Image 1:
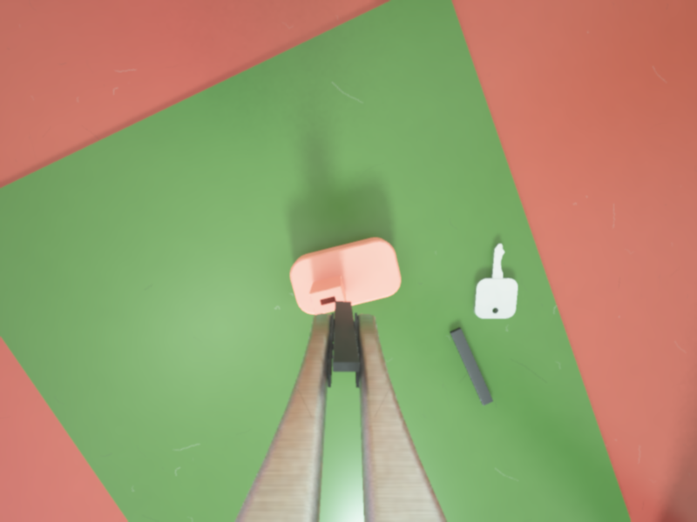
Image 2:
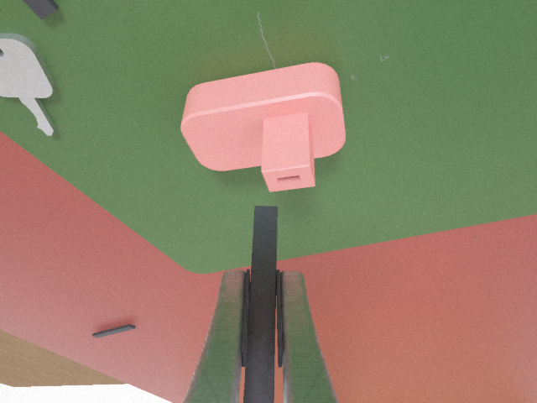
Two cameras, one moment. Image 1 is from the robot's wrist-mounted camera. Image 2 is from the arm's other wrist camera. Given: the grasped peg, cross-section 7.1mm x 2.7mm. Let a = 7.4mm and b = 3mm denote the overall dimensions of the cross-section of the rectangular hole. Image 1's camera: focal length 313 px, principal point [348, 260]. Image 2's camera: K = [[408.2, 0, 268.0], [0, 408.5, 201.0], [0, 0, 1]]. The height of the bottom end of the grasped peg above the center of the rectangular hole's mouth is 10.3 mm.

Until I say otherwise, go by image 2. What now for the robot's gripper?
Twist the grasped peg 15° counterclockwise, as seen from its tail end. Move the grasped peg 7.0 mm right and 1.4 mm to the near side. Then slide it straight in.
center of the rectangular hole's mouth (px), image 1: [328, 300]
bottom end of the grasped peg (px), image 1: [343, 304]
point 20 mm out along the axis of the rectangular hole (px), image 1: [326, 315]
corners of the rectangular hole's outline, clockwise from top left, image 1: [319, 299], [334, 295], [336, 301], [321, 305]
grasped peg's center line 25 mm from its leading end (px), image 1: [344, 325]
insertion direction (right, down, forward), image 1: [-0.03, -0.16, 0.99]
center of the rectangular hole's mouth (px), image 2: [288, 179]
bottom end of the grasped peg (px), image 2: [266, 208]
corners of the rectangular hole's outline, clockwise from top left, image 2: [276, 178], [299, 175], [301, 181], [278, 184]
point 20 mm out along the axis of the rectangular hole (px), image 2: [288, 233]
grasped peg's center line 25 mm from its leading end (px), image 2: [263, 283]
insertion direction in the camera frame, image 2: [0.03, -0.81, 0.58]
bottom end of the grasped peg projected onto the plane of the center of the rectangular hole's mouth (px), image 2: [267, 182]
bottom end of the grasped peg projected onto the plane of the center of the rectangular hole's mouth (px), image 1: [342, 297]
